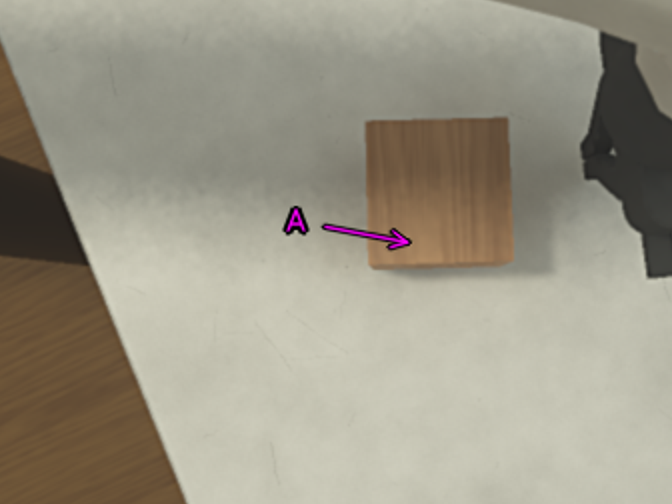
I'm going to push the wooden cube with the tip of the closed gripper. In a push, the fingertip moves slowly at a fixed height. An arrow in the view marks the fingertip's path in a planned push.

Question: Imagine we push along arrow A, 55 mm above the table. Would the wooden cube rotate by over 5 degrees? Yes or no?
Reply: Yes

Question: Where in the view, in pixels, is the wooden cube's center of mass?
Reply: [436, 198]

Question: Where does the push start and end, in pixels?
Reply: From [324, 226] to [407, 242]
